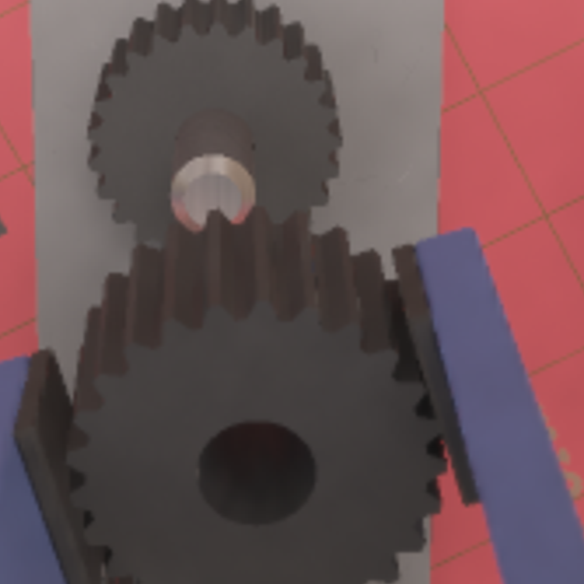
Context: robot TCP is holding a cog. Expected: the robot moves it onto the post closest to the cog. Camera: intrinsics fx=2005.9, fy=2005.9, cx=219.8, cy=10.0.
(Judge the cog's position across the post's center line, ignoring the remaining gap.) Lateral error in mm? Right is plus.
4.0 mm
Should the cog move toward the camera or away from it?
toward
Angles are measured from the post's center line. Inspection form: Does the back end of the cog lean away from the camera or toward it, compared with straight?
The back end leans 5.7° away from the camera.
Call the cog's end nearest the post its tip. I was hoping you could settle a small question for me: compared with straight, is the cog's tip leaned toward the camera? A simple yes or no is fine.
Yes
